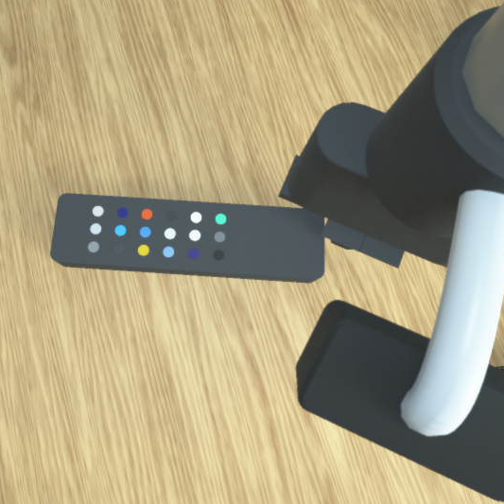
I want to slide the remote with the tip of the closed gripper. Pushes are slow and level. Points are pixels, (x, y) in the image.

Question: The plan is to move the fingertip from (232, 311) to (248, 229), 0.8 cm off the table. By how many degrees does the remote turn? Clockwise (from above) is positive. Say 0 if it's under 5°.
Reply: -25

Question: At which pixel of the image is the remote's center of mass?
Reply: (188, 238)

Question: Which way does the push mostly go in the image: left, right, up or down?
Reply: up
